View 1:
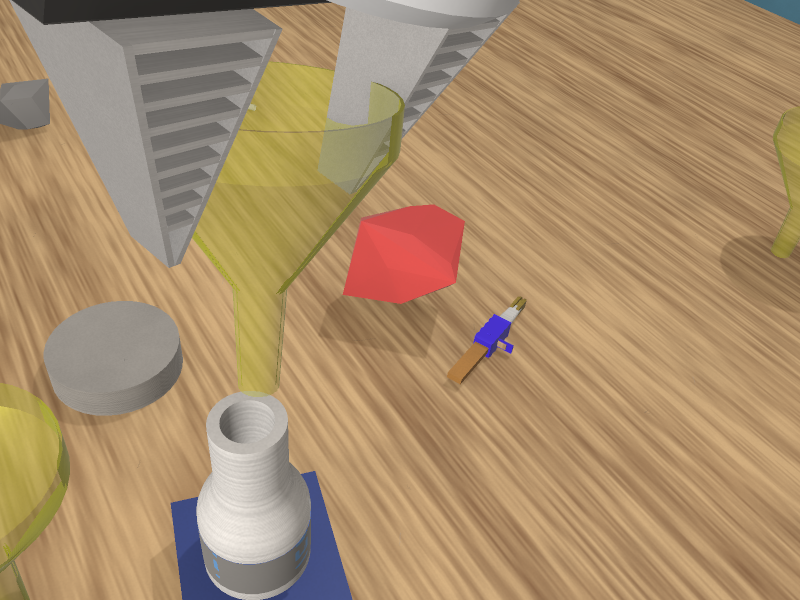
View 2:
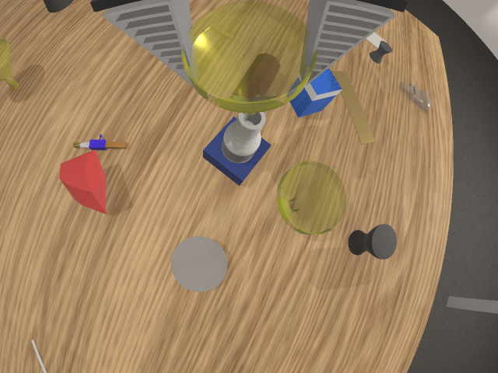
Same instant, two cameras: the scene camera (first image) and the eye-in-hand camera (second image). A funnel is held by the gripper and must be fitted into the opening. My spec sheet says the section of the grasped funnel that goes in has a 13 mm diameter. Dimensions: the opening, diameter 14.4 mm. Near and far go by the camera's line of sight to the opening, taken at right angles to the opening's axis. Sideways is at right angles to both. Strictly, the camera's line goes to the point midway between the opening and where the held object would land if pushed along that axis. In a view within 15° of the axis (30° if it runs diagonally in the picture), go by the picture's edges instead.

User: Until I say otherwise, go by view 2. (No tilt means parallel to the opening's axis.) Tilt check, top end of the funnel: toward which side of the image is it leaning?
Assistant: Left

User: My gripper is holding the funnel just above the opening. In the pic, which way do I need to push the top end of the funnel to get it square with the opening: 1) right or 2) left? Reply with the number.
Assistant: 1

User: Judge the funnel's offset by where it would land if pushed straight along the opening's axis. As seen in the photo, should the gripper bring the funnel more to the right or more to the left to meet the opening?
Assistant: It should bring it more to the right.

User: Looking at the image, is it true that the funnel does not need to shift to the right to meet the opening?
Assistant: No

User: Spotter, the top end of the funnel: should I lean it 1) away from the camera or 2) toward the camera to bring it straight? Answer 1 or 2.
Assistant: 1

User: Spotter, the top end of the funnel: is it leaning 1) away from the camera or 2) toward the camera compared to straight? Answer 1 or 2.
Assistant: 2

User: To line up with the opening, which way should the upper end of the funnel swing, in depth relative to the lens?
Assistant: Away from the lens
